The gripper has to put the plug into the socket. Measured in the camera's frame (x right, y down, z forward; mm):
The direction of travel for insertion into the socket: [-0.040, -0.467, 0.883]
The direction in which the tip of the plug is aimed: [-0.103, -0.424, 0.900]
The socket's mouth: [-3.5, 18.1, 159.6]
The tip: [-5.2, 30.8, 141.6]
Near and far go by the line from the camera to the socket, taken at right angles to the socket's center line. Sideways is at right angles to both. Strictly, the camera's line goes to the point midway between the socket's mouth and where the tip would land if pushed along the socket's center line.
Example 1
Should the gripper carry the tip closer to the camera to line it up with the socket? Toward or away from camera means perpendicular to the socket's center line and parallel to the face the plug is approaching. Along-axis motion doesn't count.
Yes
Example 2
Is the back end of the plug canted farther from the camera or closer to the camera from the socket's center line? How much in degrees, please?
2.6° closer
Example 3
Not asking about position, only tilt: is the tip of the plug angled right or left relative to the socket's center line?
Left
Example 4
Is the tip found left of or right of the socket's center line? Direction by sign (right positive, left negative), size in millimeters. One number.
-2.6
